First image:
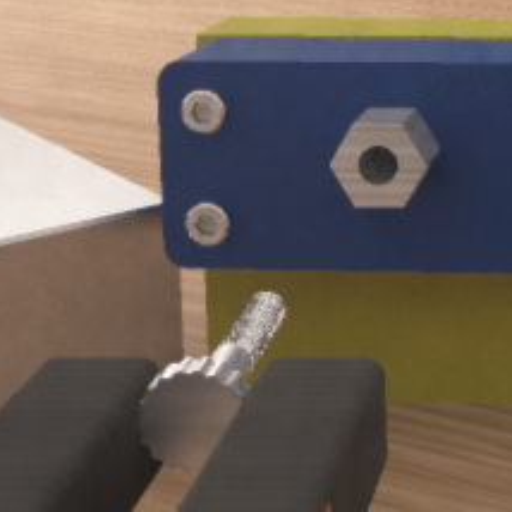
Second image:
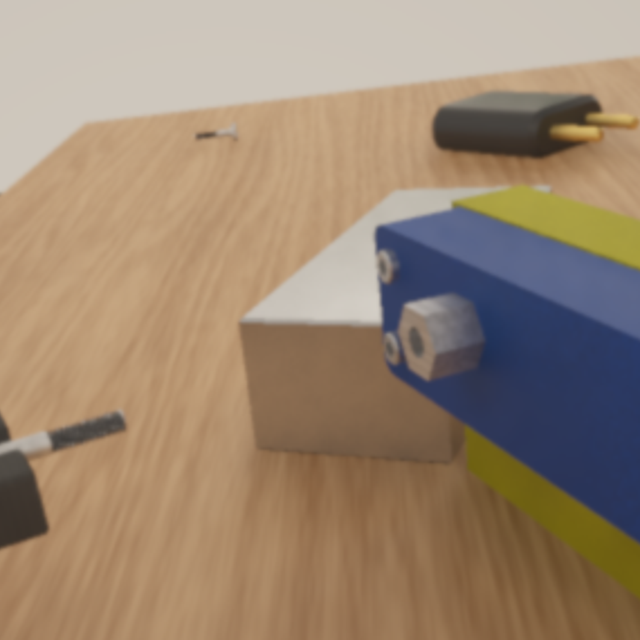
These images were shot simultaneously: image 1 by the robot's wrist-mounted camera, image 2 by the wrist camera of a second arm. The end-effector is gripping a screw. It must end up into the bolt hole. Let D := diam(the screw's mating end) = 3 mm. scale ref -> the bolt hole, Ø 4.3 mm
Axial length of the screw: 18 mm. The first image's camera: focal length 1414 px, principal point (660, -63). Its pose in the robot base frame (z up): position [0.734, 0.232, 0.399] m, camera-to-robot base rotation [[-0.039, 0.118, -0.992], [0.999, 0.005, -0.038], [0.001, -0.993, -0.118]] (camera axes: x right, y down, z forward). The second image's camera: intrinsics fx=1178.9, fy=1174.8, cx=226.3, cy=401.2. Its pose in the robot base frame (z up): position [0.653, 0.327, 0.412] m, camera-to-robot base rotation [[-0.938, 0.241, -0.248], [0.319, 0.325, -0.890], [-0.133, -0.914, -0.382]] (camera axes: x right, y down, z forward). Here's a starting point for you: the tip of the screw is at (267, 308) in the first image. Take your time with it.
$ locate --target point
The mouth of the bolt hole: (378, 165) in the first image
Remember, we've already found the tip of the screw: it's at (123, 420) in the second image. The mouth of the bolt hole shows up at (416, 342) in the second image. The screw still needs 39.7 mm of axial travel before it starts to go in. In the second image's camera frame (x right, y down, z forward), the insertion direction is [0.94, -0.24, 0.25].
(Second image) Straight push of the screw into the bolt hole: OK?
Not yet. Swing the screw's back end 3° up in the image, pivoting on its leading end. Move the screw 1 mm away from the camera. Then slide it straight in.
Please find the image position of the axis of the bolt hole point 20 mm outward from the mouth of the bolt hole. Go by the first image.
(326, 226)
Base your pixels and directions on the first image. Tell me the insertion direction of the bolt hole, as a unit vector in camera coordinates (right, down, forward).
[0.04, -0.12, 0.99]
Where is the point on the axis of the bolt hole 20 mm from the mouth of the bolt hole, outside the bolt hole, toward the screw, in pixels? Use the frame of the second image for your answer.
(272, 378)
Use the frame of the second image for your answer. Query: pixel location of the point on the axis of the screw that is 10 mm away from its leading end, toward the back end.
(43, 444)
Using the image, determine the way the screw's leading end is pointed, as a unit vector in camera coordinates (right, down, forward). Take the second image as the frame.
[0.92, -0.28, 0.27]
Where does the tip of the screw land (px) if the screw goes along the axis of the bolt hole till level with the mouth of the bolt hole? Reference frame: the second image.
(419, 345)
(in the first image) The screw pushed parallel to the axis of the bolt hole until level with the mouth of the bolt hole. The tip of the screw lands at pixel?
(386, 166)
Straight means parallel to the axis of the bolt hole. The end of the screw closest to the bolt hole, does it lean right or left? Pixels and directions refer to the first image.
It leans left.
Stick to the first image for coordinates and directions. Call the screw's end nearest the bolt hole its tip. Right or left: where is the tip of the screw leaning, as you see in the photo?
left
